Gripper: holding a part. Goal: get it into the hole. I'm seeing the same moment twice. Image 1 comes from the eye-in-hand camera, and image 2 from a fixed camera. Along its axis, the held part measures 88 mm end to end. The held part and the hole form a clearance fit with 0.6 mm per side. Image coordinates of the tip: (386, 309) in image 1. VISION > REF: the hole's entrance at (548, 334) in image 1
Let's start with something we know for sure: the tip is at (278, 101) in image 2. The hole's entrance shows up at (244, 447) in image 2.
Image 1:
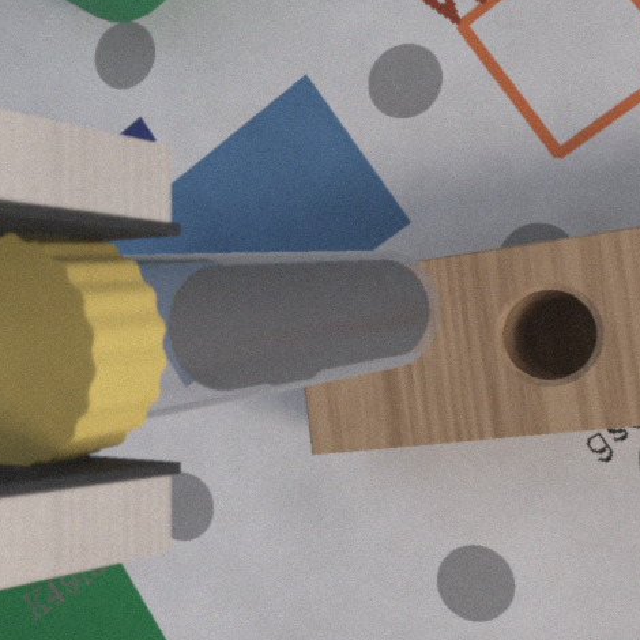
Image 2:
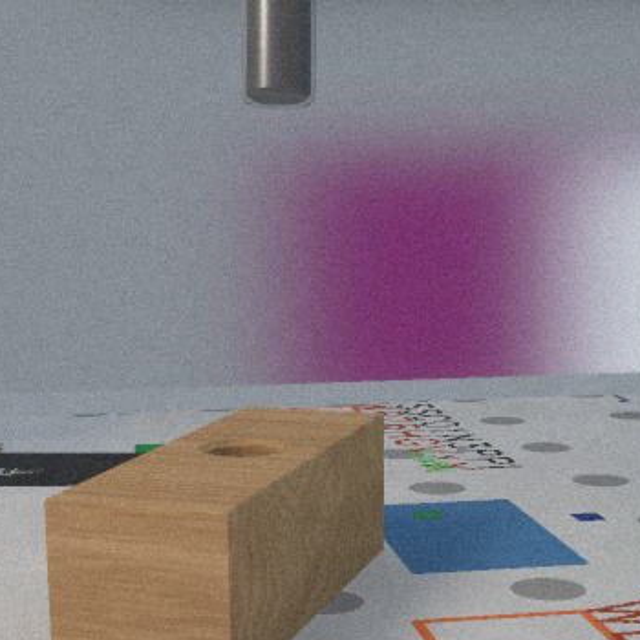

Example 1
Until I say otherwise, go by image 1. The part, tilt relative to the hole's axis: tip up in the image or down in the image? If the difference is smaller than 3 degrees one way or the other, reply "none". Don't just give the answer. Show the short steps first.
Tip at (386, 309)
50 mm back along its center line: (214, 328)
If it were straight, that would be at (288, 296)
The difference has a component of 30.4 px down in the image
At about 8.13 px/mm, that's 30.4 / 8.13 = 3.7 mm
Its rear end leans asin(3.7 / 50) = 4° that way, so its tip points up in the image
Answer: up
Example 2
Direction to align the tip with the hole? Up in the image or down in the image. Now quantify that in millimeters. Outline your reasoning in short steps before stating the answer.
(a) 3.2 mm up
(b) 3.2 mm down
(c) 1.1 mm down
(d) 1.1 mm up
Tip at (386, 309), hole at (548, 334)
Gap along the axis ≈ 85.3 mm
Pushed straight in, it lands at (476, 320)
Its miss has a component of 14.3 px up in the image
Scale that way ≈ 4.5 px/mm
Offset = 14.3 / 4.5 = 3.2 mm
Answer: b
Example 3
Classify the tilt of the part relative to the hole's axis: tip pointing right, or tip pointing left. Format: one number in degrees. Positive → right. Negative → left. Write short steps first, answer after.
Tip at (386, 309)
50 mm back along its center line: (214, 328)
If it were straight, that would be at (288, 296)
The difference has a component of 76.5 px left
At about 7.67 px/mm, that's 76.5 / 7.67 = 10.0 mm
Its rear end leans asin(10.0 / 50) = 12° that way, so its tip points right
Answer: 12
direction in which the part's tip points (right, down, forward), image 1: [0.59, -0.07, 0.81]
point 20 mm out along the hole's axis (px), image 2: (243, 368)
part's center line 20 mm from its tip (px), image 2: (278, 21)
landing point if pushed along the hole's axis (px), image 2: (283, 437)
